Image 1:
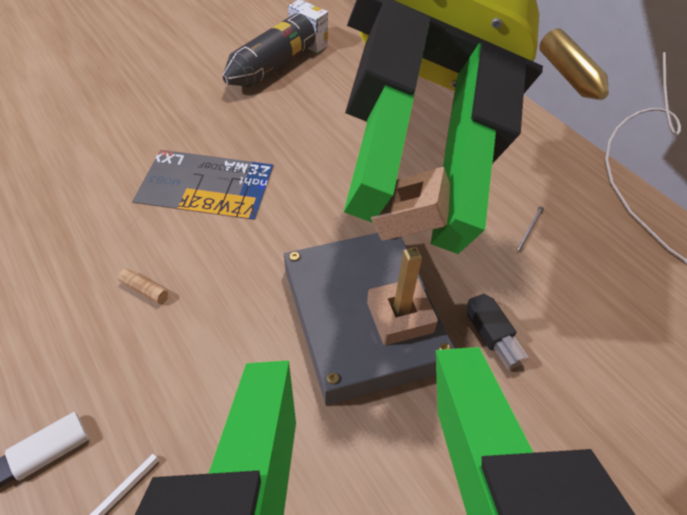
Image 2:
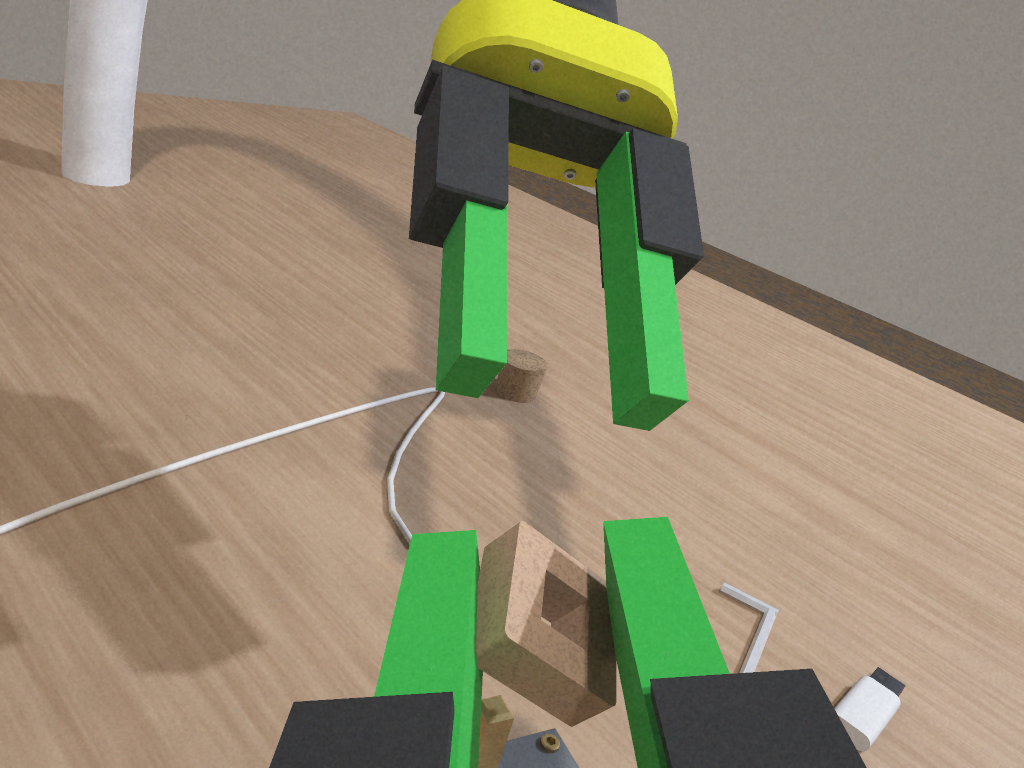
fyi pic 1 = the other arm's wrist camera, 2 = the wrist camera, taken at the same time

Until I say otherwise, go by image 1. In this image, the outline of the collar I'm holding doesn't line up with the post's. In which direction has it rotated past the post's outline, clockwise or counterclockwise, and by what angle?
Clockwise, 28°.
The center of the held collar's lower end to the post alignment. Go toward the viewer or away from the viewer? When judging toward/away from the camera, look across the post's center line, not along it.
toward
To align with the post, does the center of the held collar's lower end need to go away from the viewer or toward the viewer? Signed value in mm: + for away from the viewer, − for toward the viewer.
-2.1
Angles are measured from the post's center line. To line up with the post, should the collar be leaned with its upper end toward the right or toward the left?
Its upper end should be leaned toward the right.
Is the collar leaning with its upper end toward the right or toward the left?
Its upper end is leaning toward the left.
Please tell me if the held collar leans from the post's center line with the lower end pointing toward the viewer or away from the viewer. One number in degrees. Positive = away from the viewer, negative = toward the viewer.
-13
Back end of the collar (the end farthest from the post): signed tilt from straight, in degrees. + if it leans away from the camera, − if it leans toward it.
13°
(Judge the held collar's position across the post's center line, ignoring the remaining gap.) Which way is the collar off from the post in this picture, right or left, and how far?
Left, 1.3 mm
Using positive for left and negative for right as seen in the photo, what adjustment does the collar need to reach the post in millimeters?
-1.3 mm
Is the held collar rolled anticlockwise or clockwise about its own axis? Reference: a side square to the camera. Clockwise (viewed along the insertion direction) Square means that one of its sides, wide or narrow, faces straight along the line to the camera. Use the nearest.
clockwise
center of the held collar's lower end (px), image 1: (417,214)
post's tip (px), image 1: (412,252)
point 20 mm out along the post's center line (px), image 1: (418,224)
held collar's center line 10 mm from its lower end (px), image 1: (409,195)
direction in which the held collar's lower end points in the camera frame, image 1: [0.41, 0.76, 0.50]
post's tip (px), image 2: (495,706)
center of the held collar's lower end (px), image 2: (527,633)
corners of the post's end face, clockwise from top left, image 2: (482,700), (500,695), (509,711), (490,716)
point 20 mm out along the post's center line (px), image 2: (516,639)
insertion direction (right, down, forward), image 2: [-0.23, 0.88, 0.42]
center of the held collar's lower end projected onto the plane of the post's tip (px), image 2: (500,714)
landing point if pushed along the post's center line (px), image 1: (410,248)
